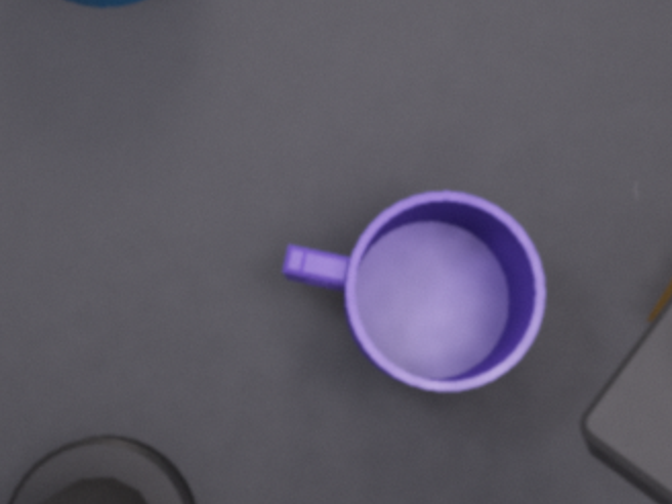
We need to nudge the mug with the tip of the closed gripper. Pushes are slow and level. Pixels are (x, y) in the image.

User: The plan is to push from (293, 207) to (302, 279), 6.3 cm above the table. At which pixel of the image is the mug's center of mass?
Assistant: (423, 293)

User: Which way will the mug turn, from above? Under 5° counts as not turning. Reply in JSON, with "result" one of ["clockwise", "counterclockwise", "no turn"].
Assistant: {"result": "counterclockwise"}
